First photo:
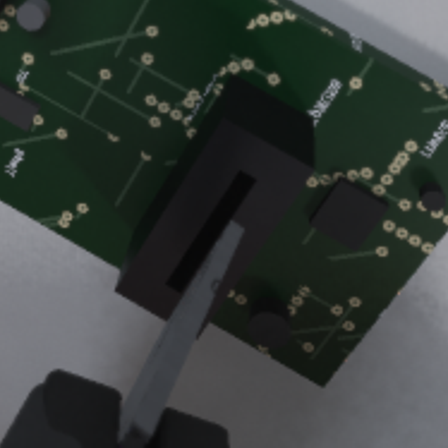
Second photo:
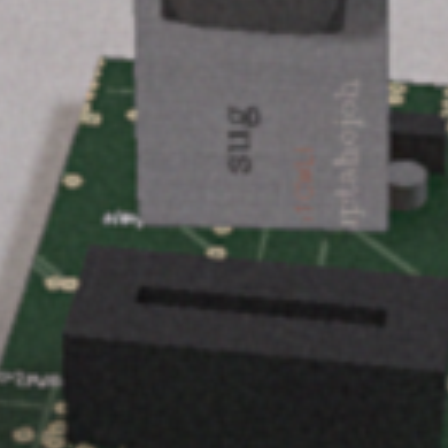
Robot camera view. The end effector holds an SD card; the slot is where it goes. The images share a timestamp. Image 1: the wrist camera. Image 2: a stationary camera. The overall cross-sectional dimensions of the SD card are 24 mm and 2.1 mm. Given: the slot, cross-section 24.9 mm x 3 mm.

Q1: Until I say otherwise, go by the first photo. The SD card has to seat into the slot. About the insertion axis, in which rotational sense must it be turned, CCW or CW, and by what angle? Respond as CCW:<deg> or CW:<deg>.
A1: CW:2
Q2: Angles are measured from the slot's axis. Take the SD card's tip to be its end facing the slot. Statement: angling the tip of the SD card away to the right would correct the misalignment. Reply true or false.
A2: false
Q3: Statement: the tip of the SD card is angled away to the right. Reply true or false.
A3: true
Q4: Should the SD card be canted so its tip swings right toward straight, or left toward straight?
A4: Left
